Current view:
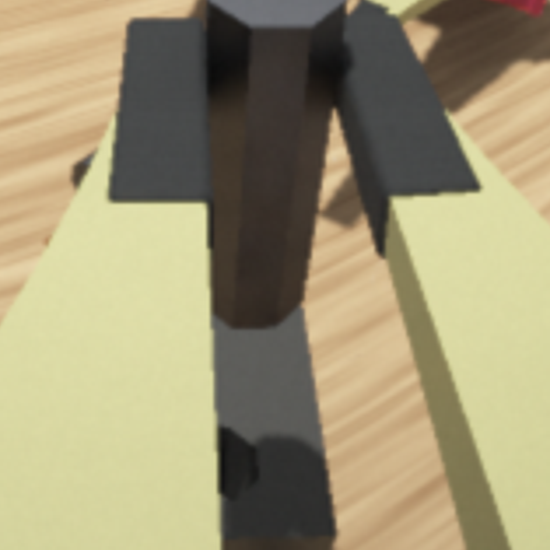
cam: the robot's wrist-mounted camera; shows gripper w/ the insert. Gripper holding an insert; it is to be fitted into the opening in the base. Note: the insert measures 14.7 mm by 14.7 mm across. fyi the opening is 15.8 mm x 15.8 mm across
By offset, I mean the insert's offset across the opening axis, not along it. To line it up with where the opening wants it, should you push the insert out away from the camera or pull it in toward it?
Pull in
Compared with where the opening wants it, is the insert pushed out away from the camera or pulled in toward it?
Pushed out
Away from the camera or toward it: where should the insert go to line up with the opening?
Toward it
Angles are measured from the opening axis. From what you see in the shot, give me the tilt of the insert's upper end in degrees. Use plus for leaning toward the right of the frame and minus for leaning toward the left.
-6°
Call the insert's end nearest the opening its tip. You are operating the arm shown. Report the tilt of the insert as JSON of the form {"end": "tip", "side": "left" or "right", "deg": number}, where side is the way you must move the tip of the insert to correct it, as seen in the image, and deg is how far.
{"end": "tip", "side": "left", "deg": 6}
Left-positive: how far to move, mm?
-2.4 mm
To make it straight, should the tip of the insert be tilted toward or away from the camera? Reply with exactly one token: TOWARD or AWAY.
TOWARD
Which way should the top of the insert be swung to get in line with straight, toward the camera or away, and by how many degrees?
Away from the camera, 7°
